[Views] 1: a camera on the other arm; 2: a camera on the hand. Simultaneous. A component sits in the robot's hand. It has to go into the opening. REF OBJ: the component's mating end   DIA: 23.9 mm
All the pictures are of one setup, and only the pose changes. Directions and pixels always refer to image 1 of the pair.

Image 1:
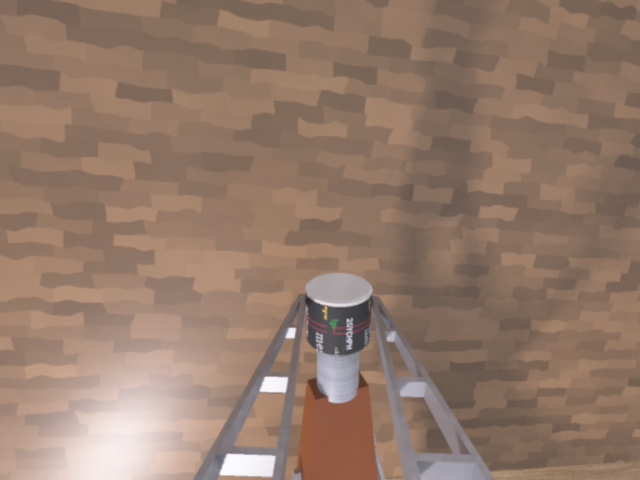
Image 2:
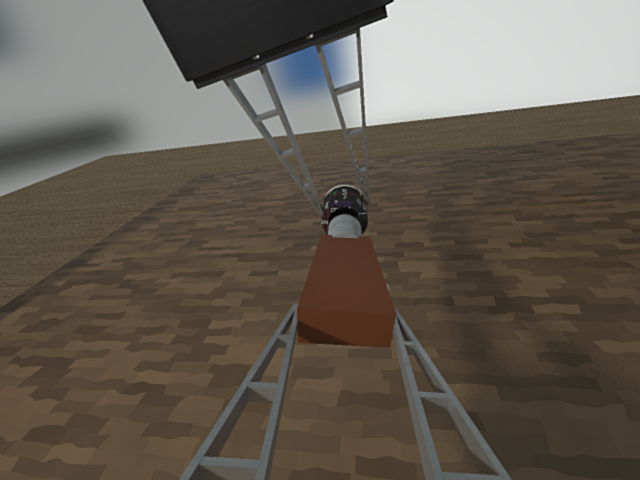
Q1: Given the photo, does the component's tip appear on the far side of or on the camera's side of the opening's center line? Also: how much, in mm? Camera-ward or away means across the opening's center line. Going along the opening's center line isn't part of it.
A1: 0.0 mm
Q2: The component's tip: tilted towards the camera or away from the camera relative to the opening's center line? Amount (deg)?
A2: 0 degrees
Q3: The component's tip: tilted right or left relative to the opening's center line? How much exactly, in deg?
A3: 0 degrees
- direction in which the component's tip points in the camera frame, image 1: [0.00, -0.96, -0.28]

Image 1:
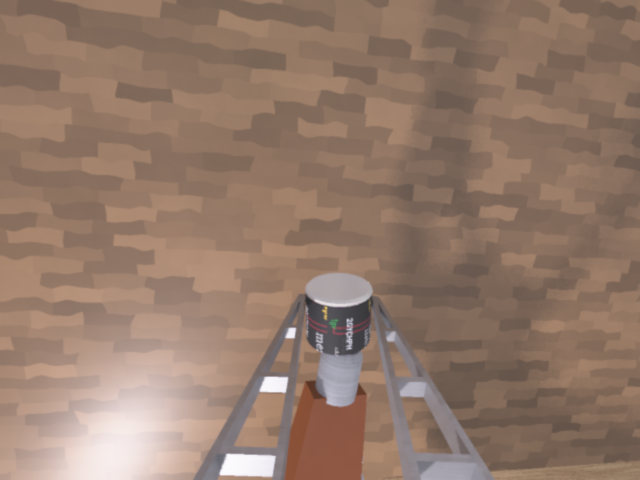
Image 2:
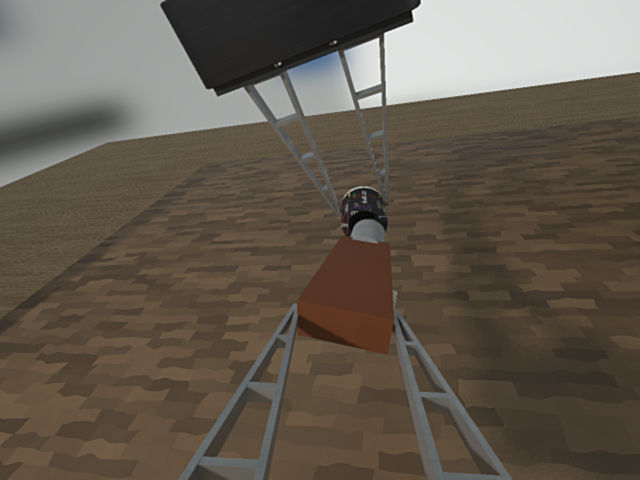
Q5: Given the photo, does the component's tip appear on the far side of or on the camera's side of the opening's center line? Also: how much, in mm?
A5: far side, 1.5 mm
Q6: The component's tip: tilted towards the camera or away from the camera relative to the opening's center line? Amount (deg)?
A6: away, 9 degrees
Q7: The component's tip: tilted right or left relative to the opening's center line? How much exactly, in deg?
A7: right, 9 degrees
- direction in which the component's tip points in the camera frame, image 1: [0.16, -0.98, -0.14]

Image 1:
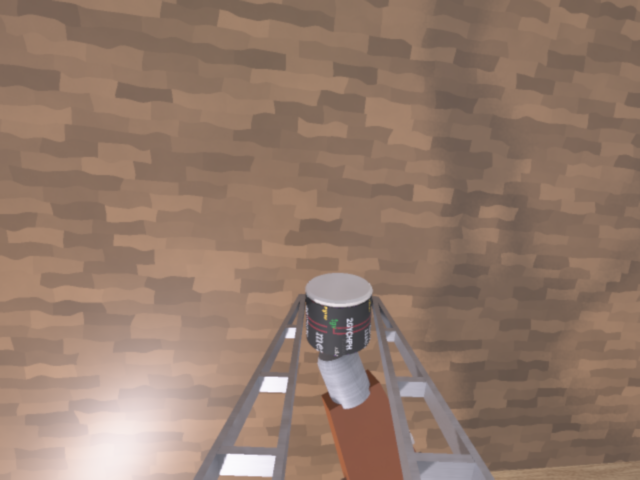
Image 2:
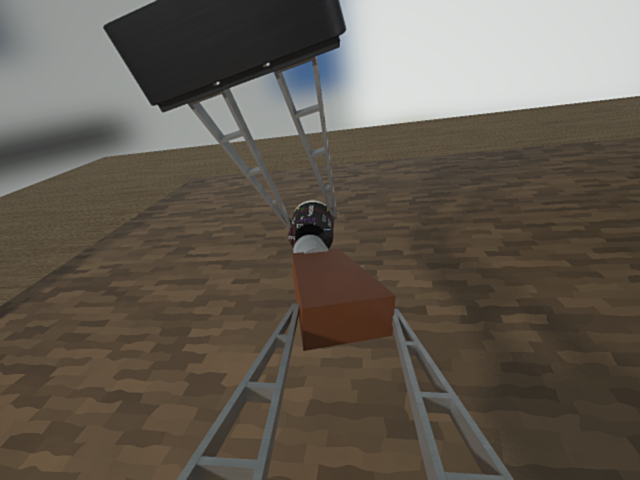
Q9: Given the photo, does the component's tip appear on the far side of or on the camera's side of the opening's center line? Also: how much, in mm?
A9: far side, 1.6 mm
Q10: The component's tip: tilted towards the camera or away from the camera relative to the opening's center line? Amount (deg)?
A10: away, 5 degrees
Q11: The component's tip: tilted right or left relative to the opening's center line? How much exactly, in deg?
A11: left, 20 degrees
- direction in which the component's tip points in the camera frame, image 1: [-0.35, -0.92, -0.17]

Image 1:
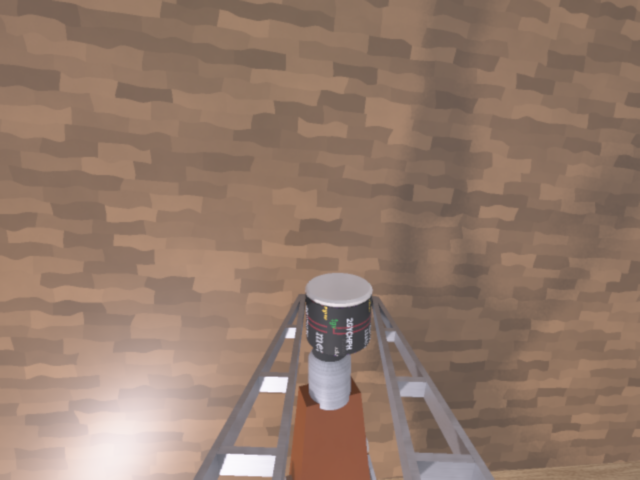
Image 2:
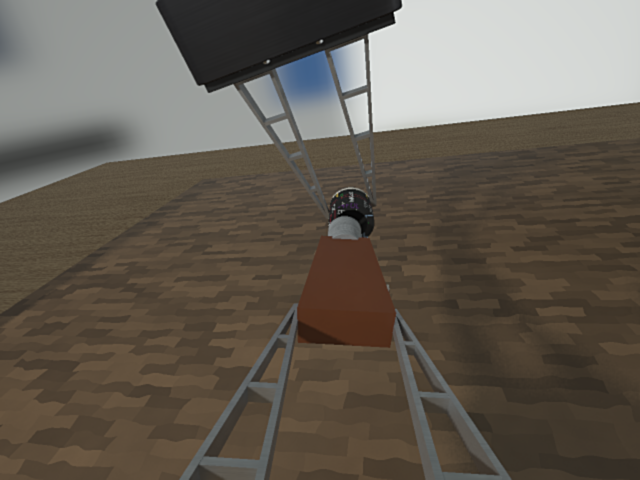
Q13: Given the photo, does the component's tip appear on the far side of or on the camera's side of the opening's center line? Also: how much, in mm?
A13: camera's side, 2.8 mm
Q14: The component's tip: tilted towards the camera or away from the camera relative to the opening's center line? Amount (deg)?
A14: 0 degrees
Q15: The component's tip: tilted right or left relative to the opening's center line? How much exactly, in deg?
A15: 0 degrees
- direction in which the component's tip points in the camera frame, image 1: [0.00, -0.96, -0.28]

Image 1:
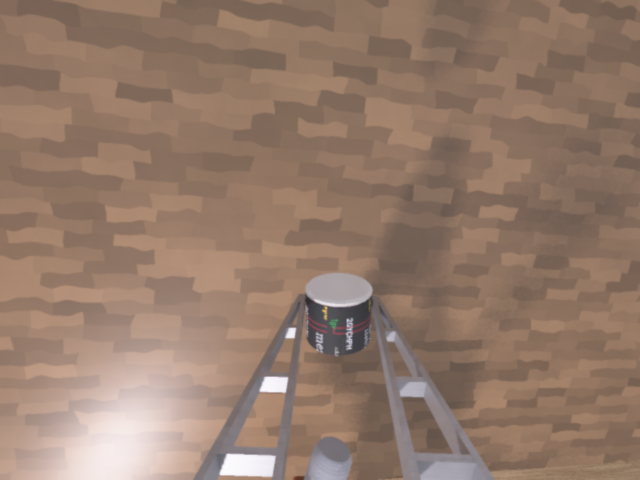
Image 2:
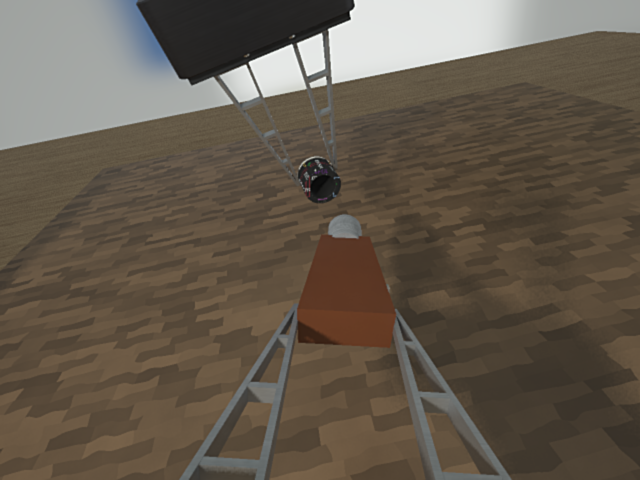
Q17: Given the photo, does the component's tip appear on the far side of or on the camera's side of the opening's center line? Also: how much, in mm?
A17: camera's side, 7.2 mm
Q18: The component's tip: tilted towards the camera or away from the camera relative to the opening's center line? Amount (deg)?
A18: away, 11 degrees
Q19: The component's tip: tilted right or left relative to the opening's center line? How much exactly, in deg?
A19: right, 16 degrees
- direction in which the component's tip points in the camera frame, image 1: [0.28, -0.95, -0.11]

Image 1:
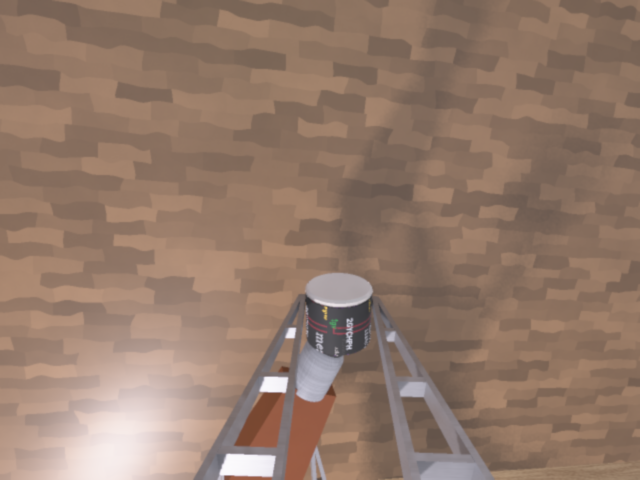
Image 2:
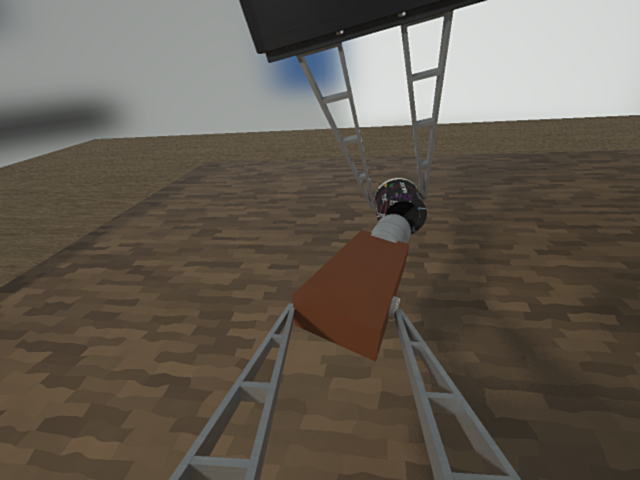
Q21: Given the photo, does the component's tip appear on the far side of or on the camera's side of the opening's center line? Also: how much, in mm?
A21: far side, 2.1 mm
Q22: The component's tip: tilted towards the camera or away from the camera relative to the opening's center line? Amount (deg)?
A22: away, 3 degrees
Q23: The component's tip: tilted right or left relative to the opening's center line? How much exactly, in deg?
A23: right, 25 degrees
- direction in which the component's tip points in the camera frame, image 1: [0.43, -0.88, -0.22]
